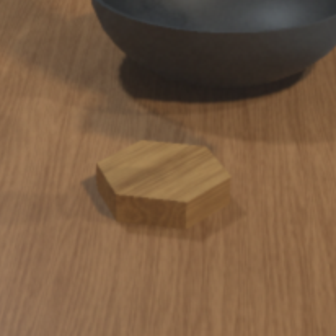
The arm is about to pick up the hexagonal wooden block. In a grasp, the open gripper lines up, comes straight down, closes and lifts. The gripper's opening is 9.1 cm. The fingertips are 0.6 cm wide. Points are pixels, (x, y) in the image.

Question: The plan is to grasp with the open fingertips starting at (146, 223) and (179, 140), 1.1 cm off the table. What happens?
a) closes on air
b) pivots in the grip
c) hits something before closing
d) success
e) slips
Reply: d
